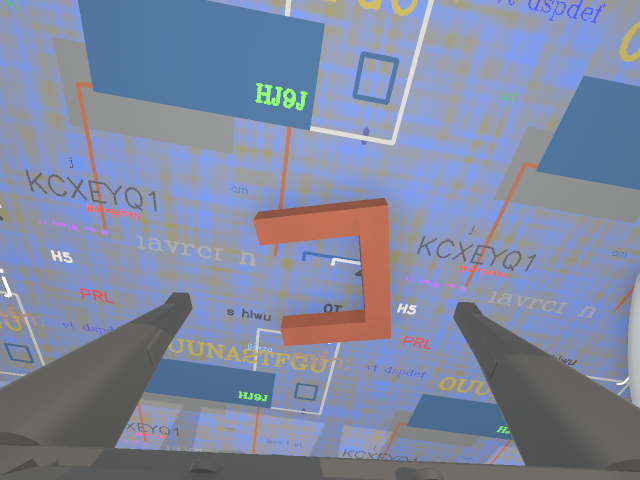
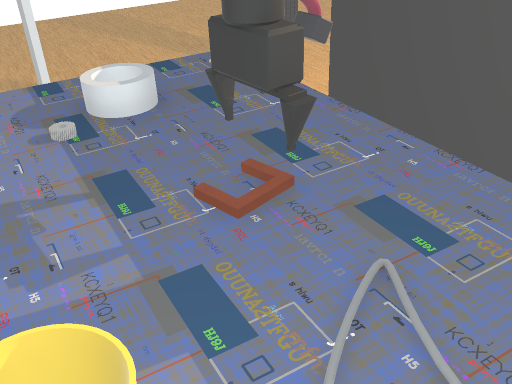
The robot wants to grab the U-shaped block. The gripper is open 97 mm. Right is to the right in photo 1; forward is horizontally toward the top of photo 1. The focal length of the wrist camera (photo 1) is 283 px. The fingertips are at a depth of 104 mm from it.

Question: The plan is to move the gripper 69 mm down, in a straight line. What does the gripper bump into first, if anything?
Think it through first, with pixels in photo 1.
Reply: Path of the gripper's tip: (322, 305) to (324, 228)
Height above the table: 58 mm to -11 mm
After 59 mm, a finger hits the table at (412, 244).
Answer: The table
